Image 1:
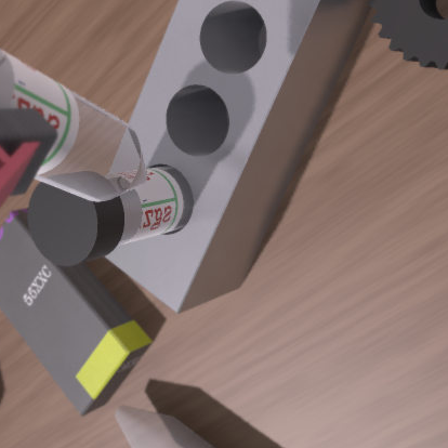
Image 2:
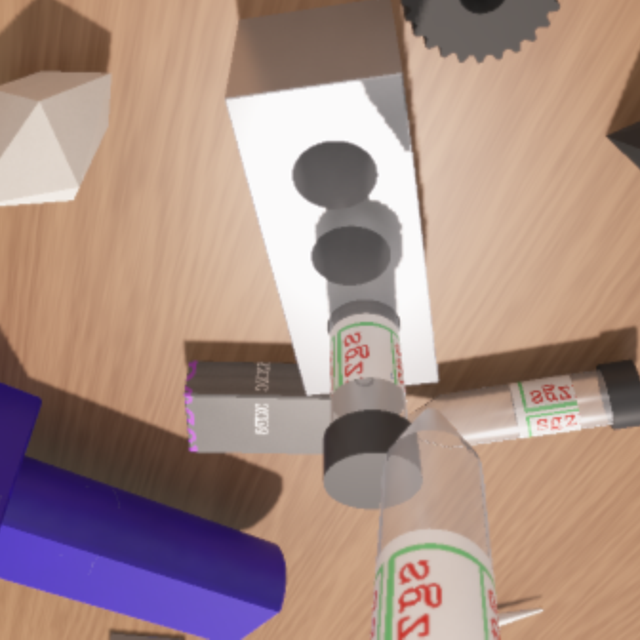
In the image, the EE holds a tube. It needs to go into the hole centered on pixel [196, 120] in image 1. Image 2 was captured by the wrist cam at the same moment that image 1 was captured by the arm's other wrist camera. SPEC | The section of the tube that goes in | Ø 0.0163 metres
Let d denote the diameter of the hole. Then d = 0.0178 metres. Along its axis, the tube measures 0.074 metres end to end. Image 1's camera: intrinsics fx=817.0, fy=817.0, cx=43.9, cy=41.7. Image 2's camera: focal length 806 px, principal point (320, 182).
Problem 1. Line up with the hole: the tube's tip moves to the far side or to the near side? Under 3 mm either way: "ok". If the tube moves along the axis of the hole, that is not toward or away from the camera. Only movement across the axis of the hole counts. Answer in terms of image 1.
Far side

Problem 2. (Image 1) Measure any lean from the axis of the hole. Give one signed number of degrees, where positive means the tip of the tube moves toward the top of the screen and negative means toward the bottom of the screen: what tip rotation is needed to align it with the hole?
17

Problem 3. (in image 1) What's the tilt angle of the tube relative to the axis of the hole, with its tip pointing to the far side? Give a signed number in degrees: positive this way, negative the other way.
+7

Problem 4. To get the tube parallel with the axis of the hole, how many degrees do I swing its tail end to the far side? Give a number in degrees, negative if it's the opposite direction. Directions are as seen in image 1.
+7

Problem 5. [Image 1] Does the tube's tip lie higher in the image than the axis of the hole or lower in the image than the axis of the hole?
Lower

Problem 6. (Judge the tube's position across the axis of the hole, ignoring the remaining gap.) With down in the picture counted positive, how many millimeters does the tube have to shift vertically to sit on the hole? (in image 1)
-11 mm
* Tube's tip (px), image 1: (138, 176)
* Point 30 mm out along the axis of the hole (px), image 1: (127, 125)
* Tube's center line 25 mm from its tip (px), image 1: (73, 144)
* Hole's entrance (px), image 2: (350, 256)
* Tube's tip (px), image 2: (431, 417)
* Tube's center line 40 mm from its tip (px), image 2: (434, 597)
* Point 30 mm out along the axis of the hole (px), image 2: (355, 363)
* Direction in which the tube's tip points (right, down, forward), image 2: [0.12, -0.34, 0.93]
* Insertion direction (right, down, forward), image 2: [0.00, -0.61, 0.79]
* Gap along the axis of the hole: 41 mm
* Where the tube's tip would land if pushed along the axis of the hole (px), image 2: (411, 262)
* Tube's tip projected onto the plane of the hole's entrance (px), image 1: (233, 160)
